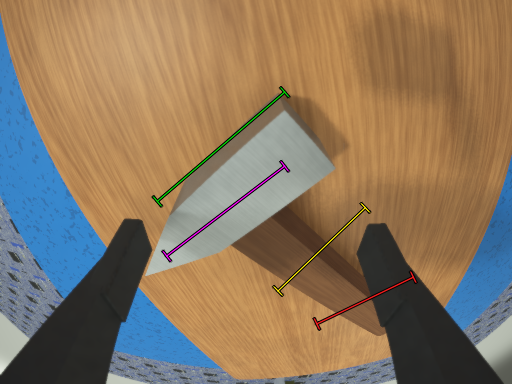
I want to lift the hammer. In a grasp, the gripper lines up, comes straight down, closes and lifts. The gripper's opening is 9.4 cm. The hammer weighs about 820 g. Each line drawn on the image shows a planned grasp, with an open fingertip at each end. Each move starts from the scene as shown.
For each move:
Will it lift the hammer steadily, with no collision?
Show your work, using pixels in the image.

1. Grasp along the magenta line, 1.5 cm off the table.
Open fingertips: [166, 256] and [284, 166]
Way in: a finger hits the hammer at [293, 156].
Answer: No.

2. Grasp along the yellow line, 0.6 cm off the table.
Open fingertips: [278, 290] and [365, 207]
Way in: clear.
The fingers overlap it by 1.8 cm from their tips.
Width at the pads: 3.2 cm
Once gripped, the pads press on it about 10° from head-on.
Weight: about 820 g
Center of mass: [243, 207], 6.9 cm horizontally from the middle of where it's gripped
That's more twist than the pads can resist.
Answer: No.
